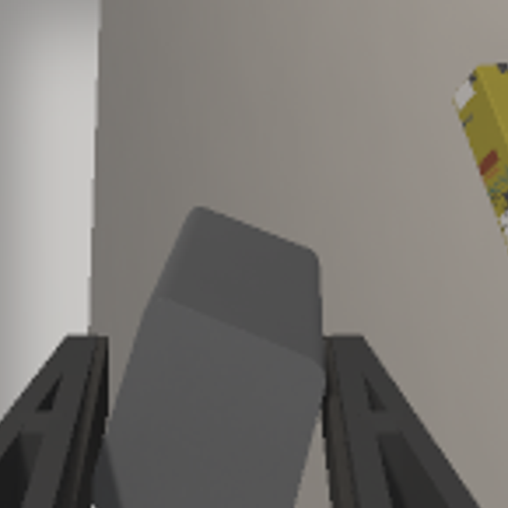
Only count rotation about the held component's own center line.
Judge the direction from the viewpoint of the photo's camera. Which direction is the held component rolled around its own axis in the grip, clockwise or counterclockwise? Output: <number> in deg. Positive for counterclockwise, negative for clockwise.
-18
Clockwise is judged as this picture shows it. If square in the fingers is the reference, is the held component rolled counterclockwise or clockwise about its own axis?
Clockwise
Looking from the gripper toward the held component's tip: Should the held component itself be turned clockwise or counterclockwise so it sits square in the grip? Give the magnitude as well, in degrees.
Counterclockwise, 18 degrees
